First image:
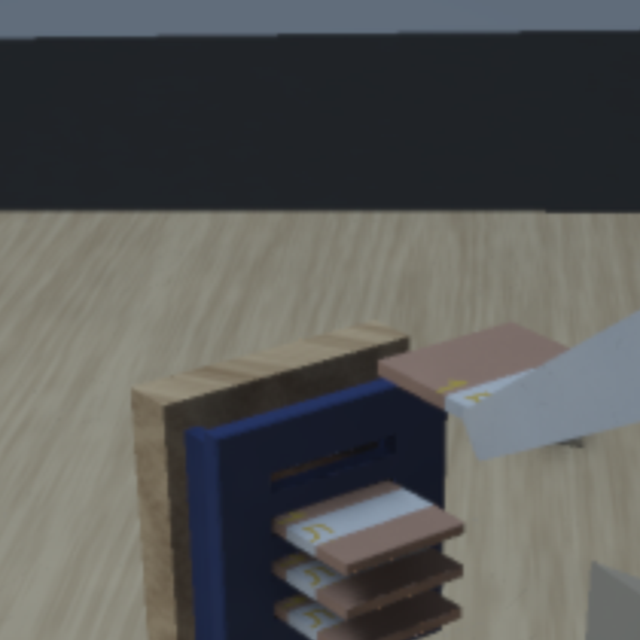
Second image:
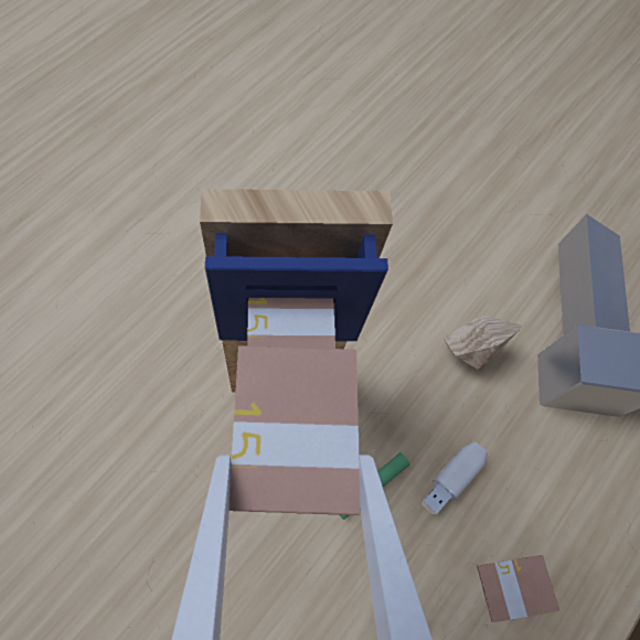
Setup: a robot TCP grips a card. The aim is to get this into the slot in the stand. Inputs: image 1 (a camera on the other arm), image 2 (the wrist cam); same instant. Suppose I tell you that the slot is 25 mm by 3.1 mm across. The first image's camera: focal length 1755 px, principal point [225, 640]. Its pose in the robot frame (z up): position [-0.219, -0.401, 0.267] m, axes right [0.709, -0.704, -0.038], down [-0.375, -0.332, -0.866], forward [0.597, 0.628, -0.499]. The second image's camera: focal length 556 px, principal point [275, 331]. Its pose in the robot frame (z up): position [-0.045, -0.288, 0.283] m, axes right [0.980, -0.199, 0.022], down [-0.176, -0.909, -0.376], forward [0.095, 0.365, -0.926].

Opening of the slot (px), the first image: [334, 463]
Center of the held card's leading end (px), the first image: [445, 347]
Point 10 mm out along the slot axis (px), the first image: [371, 484]
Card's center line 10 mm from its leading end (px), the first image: [489, 368]
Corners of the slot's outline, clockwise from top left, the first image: [271, 474], [395, 436], [394, 453], [272, 492]
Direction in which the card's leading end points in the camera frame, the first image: [-0.52, -0.42, 0.74]
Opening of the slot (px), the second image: [292, 288]
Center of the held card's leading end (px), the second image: [297, 349]
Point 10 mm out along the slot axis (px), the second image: [292, 322]
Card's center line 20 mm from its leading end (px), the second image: [295, 447]
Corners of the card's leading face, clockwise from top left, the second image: [238, 345], [356, 349], [355, 352], [239, 348]
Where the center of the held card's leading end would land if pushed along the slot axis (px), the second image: [295, 231]
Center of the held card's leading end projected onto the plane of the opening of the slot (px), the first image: [329, 297]
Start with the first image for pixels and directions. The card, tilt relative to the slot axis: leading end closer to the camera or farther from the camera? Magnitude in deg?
1° farther
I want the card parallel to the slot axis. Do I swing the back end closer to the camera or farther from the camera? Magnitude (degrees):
1° farther
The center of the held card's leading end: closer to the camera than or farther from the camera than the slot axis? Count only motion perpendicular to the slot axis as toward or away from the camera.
Closer
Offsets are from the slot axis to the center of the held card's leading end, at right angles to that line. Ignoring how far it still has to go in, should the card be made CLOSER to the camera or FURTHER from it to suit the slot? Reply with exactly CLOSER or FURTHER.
FURTHER
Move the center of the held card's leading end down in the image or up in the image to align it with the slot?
Down
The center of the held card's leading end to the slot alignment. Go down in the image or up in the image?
Down
